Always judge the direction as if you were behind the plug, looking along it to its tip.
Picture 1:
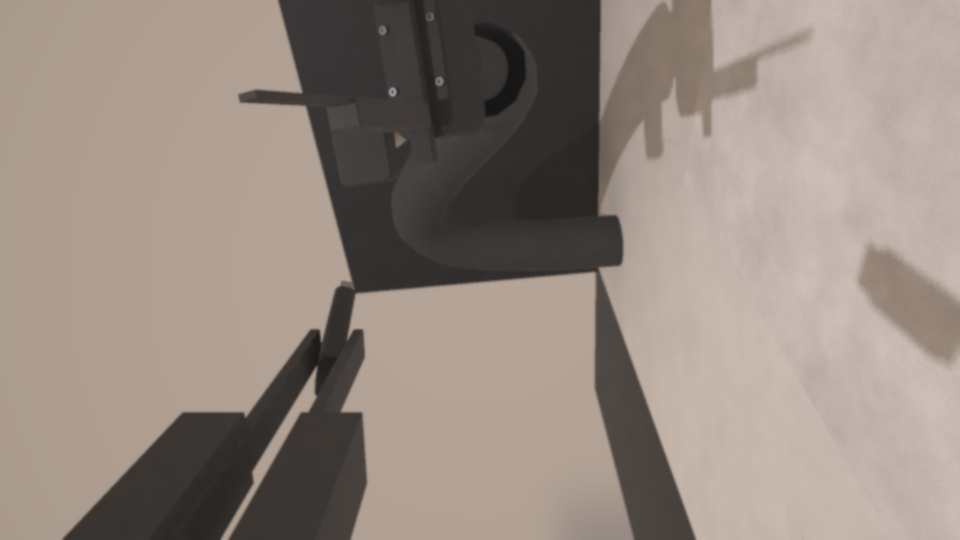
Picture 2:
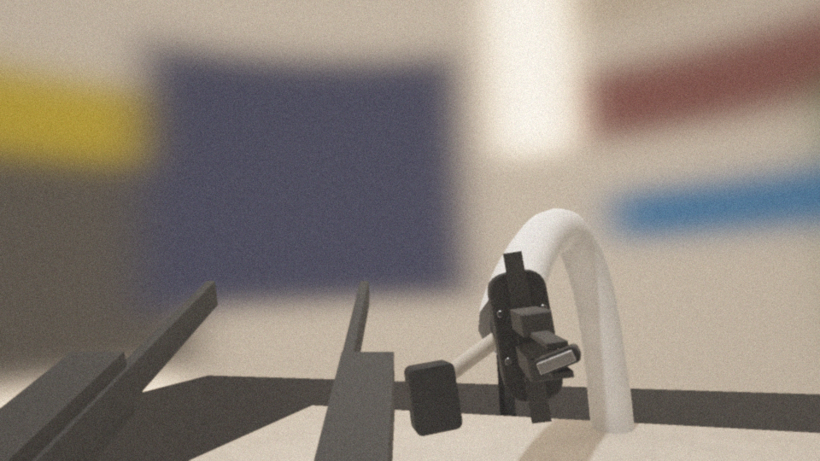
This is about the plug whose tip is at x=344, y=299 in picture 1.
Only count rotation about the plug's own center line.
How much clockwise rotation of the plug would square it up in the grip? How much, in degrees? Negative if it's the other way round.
-15.9
